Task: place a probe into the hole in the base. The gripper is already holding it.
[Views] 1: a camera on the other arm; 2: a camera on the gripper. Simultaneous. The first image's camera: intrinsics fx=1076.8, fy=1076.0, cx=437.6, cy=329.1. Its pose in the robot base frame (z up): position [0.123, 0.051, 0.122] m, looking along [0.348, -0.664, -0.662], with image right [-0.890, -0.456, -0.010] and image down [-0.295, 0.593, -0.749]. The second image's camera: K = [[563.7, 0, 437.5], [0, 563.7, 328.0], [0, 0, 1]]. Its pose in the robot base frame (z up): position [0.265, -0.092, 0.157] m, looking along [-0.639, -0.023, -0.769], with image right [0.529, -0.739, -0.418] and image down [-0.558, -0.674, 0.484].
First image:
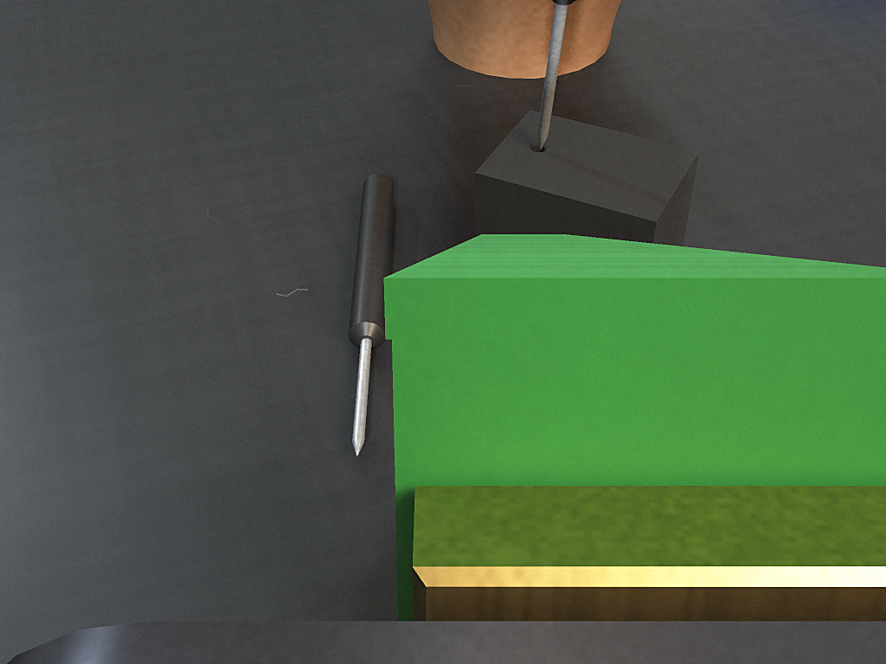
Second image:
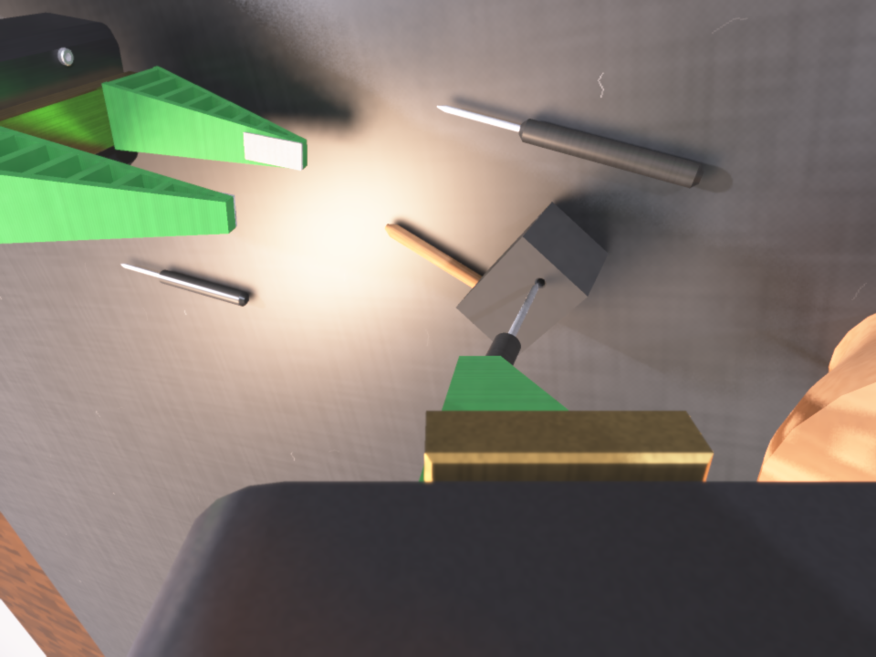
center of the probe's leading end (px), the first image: (540, 148)
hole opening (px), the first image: (538, 147)
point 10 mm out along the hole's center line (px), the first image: (541, 99)
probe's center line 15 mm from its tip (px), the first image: (551, 73)
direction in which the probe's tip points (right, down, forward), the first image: [-0.07, 0.78, 0.62]
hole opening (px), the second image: (540, 283)
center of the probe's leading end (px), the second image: (537, 283)
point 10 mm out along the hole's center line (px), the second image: (530, 298)
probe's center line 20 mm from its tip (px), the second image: (518, 322)
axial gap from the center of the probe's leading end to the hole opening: 0.2 mm
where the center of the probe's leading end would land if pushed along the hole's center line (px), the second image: (537, 282)
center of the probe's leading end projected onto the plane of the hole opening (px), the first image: (540, 149)

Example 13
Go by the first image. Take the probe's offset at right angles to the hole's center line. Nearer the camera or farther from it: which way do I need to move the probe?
Farther from it.

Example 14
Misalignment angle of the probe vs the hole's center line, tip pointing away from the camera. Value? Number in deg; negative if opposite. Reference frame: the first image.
-3

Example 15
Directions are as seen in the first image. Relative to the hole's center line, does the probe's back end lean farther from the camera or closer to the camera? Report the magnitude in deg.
3 degrees farther

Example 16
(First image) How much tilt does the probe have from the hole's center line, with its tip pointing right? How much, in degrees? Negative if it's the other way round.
-4

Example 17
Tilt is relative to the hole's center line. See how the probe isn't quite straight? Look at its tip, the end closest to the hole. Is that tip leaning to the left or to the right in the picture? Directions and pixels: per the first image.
Left

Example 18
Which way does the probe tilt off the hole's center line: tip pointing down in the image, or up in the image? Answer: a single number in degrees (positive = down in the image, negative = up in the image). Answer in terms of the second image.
-5

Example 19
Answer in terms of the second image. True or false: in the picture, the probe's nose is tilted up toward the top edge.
True
